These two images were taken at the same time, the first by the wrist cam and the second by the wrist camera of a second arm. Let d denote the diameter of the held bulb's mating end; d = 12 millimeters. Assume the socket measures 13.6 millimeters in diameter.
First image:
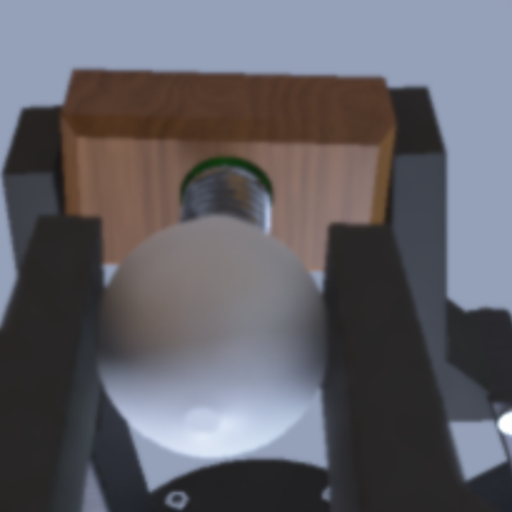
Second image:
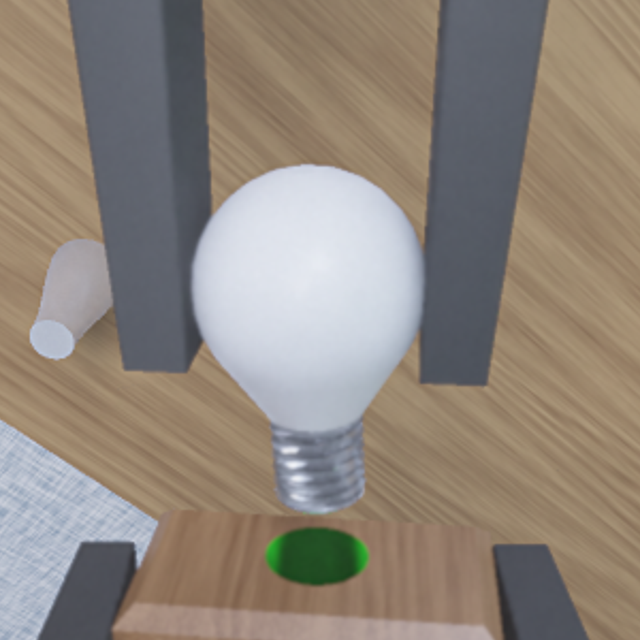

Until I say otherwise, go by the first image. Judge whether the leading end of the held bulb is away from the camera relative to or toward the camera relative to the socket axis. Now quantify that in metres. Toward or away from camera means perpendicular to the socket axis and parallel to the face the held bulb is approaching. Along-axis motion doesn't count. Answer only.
0.004 m toward
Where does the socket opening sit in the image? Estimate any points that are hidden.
(226, 195)
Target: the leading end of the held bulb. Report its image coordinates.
(226, 200)
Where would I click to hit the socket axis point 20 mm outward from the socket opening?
(225, 282)
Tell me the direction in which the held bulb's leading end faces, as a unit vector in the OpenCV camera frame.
[0.08, -0.56, 0.83]
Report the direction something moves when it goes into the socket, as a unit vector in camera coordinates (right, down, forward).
[0.02, -0.55, 0.83]
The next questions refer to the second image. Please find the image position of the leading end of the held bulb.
(320, 491)
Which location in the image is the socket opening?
(317, 555)
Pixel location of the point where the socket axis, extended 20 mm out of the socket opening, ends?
(318, 418)
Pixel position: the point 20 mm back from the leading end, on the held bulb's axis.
(312, 349)
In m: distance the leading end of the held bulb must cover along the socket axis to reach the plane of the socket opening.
0.007 m
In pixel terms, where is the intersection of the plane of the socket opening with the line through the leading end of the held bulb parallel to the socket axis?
(319, 537)
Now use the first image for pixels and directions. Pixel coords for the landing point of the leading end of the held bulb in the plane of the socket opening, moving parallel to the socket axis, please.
(227, 172)
